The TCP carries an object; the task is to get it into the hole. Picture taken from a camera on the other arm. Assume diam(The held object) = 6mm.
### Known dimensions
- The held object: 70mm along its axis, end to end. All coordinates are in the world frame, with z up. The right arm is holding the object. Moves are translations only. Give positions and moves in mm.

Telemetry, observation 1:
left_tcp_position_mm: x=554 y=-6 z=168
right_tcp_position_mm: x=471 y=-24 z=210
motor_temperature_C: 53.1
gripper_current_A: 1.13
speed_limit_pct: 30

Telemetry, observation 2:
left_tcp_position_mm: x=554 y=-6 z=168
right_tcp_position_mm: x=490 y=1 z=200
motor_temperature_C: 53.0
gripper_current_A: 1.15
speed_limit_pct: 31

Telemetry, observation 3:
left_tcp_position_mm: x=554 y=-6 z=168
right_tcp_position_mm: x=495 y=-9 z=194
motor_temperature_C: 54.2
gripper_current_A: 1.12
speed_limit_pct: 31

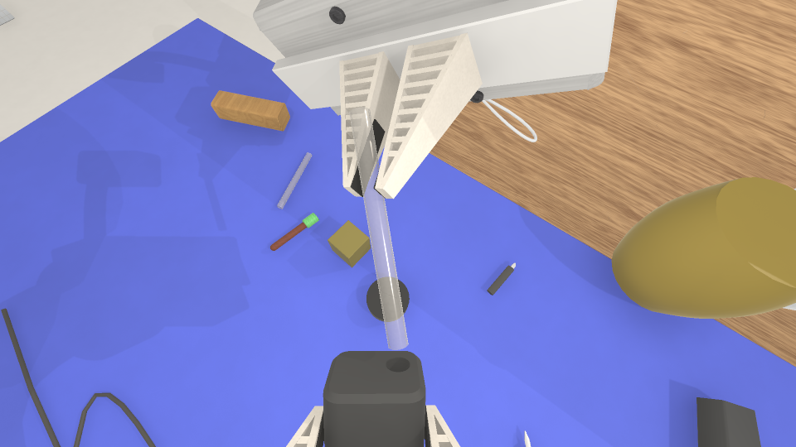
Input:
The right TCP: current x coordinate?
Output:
495 mm
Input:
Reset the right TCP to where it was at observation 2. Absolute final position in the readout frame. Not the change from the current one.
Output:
x=490 y=1 z=200
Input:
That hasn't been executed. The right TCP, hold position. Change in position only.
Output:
x=0 y=0 z=0
